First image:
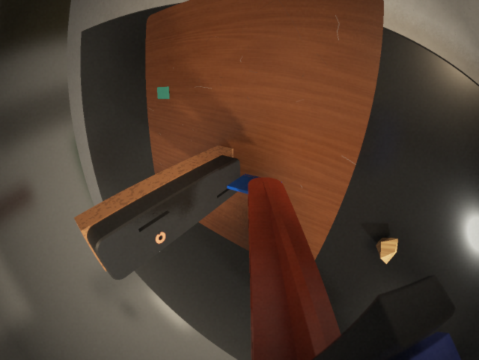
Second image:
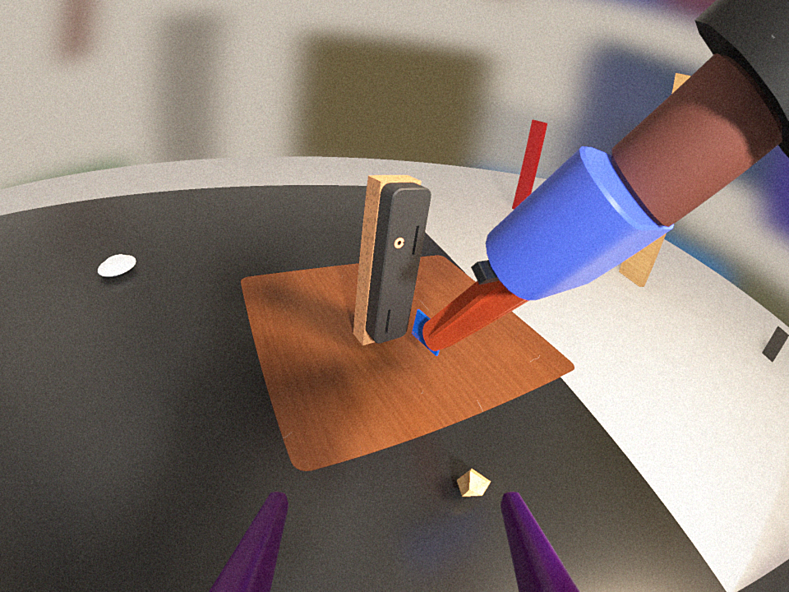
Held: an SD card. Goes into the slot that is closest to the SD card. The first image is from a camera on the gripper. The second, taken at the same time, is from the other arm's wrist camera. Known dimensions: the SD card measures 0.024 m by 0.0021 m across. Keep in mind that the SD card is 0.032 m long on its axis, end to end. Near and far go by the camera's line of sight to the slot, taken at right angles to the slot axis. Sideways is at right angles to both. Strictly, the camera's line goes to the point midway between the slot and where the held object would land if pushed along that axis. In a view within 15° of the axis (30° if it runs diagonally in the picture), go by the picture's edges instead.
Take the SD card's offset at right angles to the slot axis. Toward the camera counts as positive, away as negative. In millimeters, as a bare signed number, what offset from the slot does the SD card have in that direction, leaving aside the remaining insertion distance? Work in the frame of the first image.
14
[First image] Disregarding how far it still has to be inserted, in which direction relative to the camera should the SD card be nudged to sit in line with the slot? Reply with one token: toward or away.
away
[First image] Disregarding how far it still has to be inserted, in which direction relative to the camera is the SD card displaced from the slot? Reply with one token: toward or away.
toward
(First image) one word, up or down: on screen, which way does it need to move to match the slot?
down
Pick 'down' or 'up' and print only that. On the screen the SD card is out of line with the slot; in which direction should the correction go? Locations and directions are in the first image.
down
